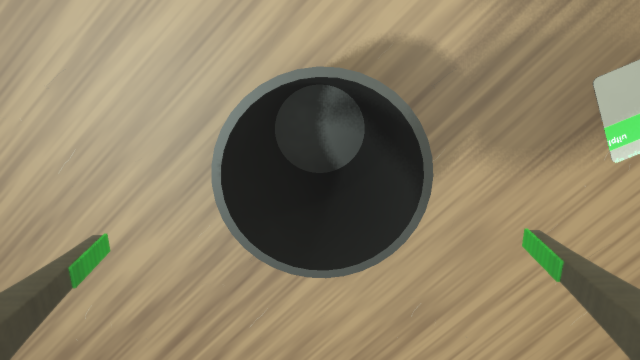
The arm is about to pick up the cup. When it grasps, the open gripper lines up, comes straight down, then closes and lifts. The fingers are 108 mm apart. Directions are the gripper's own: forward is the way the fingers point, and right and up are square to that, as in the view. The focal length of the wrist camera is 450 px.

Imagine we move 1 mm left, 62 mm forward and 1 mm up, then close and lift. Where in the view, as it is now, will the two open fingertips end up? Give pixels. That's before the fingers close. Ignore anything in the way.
(176, 170) and (452, 167)

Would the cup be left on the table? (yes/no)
no
